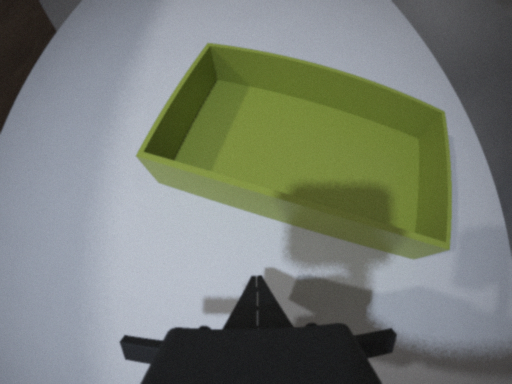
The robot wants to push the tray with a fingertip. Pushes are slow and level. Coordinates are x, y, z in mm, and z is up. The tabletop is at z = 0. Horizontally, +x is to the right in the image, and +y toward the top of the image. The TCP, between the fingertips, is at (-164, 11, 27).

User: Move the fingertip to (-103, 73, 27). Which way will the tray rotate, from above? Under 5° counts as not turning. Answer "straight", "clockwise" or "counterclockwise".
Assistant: counterclockwise

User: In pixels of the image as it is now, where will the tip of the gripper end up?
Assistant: (352, 183)
